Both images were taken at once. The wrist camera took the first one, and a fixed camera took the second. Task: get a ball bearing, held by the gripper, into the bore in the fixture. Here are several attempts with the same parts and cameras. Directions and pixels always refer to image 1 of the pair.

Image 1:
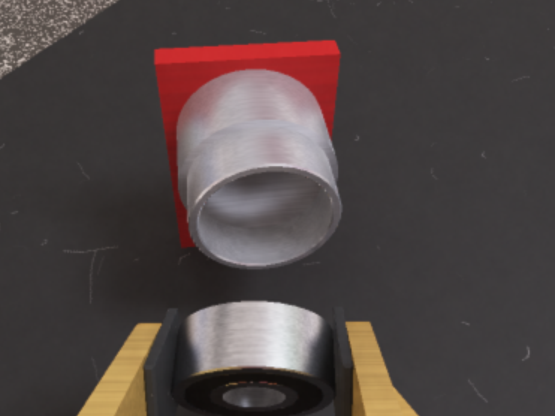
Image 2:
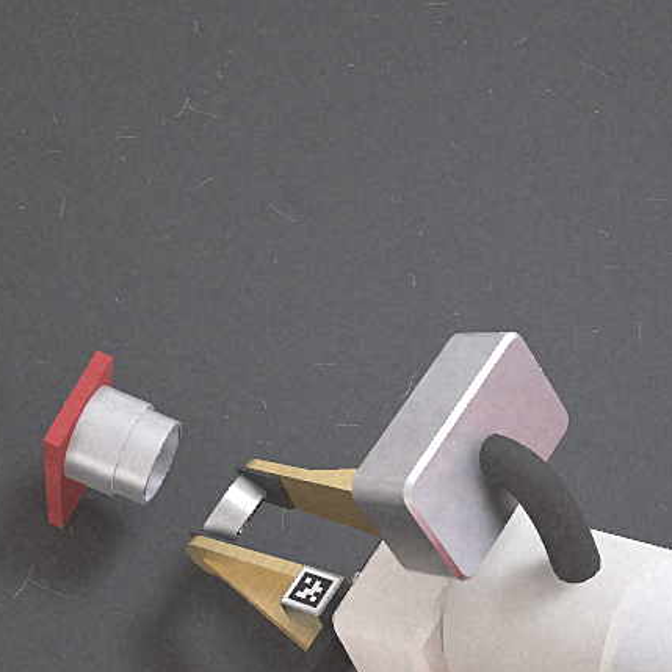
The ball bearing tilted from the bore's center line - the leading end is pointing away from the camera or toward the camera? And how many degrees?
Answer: toward, 8°
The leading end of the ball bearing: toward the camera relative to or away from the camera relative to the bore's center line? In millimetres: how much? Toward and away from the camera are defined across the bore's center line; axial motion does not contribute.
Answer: away, 3.4 mm
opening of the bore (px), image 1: (266, 222)

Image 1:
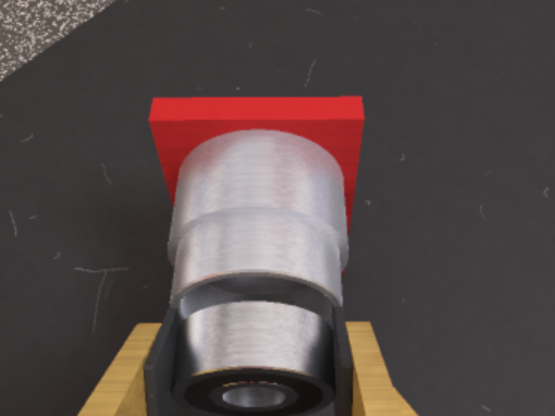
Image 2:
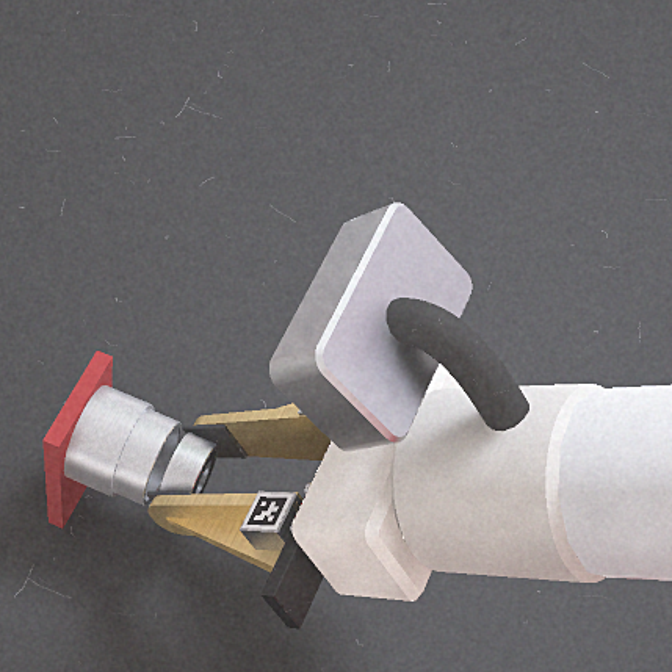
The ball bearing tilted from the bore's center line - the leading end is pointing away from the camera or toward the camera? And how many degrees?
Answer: 0°
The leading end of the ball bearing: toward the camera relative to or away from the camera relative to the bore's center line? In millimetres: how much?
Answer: 0.0 mm
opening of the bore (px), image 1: (256, 313)

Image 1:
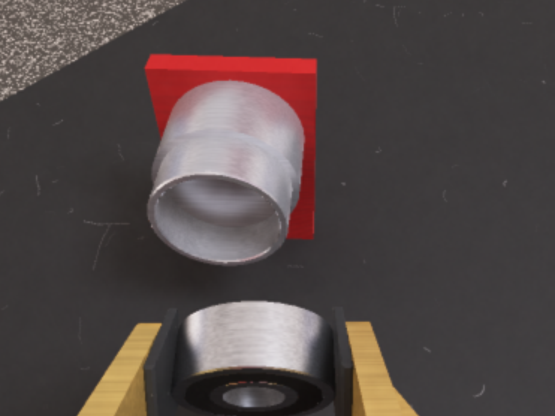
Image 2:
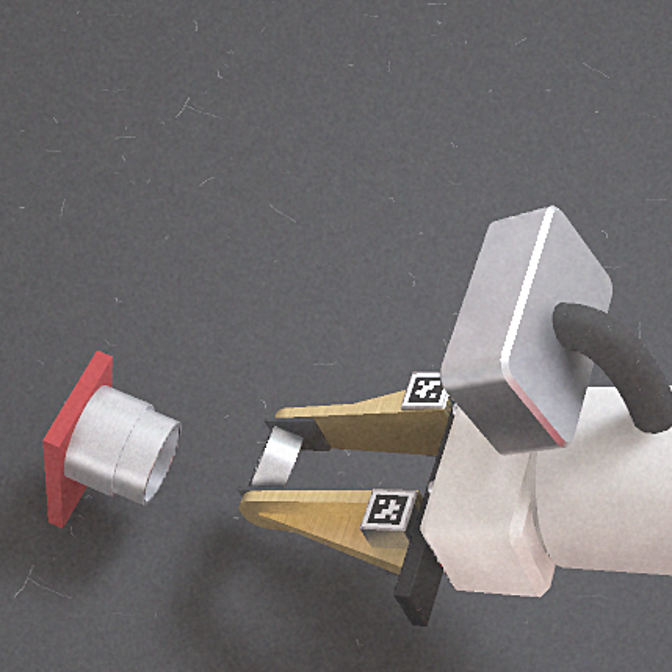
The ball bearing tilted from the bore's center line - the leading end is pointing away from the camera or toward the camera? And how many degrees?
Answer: toward, 6°
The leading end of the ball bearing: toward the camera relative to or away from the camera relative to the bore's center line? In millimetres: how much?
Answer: toward, 8.4 mm
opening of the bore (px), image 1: (217, 223)

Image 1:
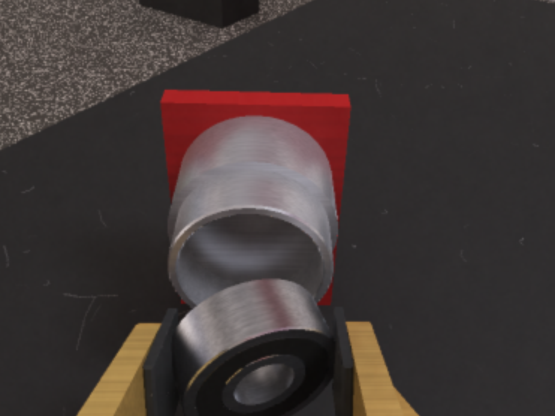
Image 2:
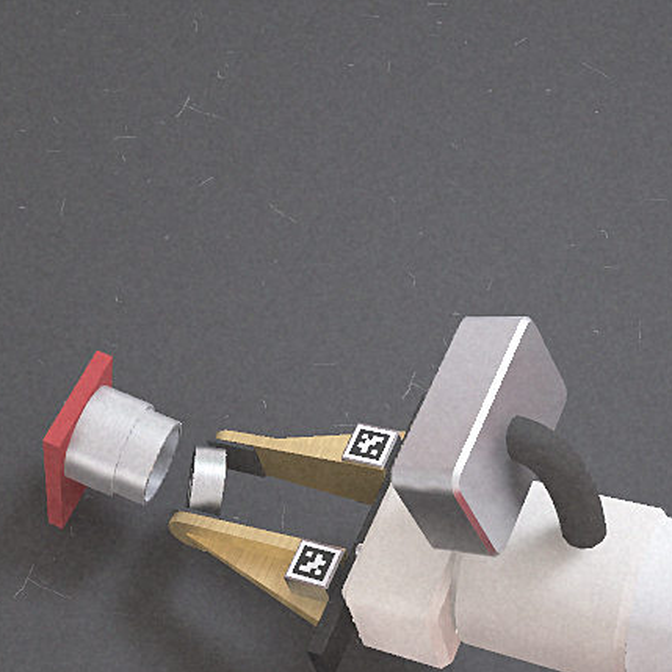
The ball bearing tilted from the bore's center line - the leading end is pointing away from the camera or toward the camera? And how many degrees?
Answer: toward, 2°
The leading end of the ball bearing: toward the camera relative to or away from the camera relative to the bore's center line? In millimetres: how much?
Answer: away, 5.4 mm
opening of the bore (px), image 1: (250, 272)

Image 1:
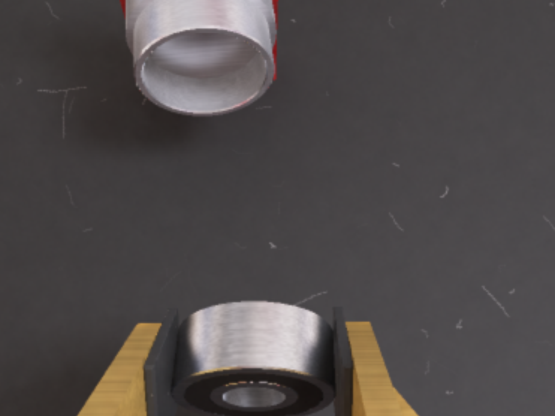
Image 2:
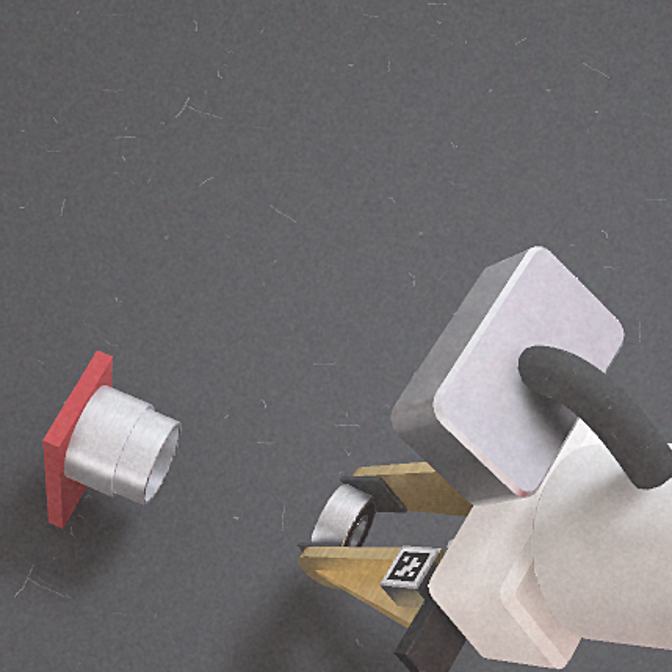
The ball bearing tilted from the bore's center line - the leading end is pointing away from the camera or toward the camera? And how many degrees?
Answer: away, 9°
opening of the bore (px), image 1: (205, 76)

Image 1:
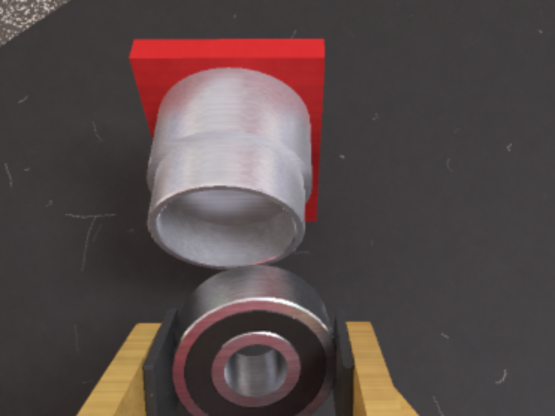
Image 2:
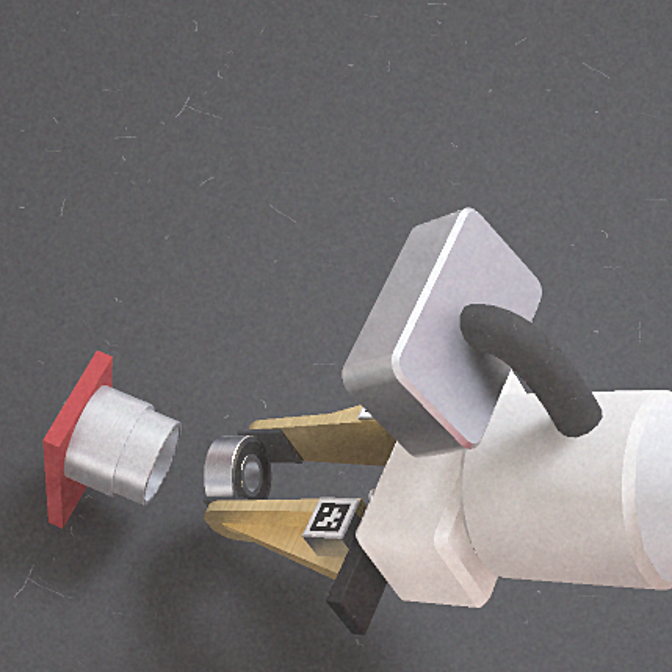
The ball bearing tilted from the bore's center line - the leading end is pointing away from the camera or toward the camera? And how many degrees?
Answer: away, 32°
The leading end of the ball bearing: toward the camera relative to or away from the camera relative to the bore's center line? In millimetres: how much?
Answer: away, 0.3 mm
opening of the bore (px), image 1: (226, 231)
